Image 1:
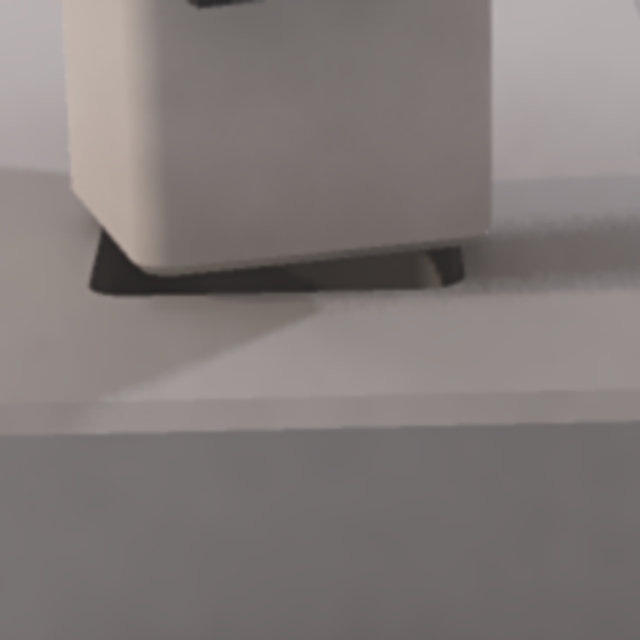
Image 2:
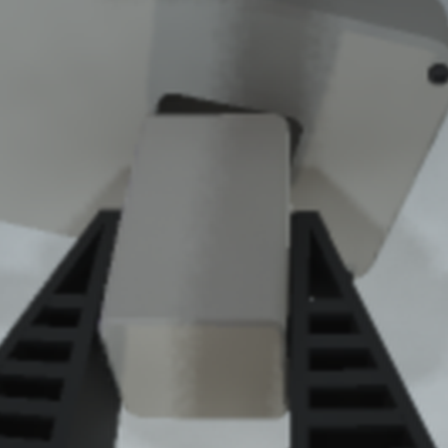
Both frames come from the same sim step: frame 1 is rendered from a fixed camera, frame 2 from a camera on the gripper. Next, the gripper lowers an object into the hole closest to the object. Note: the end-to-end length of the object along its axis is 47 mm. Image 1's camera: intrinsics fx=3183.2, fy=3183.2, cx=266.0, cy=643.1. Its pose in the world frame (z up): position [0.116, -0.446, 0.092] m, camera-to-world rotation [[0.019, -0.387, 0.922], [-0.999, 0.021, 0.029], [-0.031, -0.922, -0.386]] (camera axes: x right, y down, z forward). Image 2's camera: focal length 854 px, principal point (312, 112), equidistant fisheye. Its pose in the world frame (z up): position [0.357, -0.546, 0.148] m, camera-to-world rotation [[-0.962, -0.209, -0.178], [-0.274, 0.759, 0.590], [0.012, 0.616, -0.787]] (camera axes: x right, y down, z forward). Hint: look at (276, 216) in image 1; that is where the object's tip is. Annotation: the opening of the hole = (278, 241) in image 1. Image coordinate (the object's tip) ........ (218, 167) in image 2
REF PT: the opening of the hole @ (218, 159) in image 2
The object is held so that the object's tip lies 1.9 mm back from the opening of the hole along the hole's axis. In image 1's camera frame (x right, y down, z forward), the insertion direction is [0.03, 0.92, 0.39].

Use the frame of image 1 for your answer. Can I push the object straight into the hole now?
Not yet. Turn the object 16° clockwise, as seen from its rear end. Then slide it straight in.
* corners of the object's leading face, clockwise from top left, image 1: (77, 192), (388, 162), (489, 242), (149, 277)
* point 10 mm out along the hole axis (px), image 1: (274, 107)
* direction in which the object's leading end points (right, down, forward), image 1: [0.03, 0.92, 0.39]
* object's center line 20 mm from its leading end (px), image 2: (210, 246)
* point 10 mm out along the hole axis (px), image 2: (214, 196)
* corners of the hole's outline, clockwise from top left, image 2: (160, 89), (306, 120), (270, 221), (138, 195)
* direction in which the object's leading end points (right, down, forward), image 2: [-0.01, -0.62, 0.79]
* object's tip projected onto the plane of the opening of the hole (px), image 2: (219, 160)
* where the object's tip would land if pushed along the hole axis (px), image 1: (276, 242)
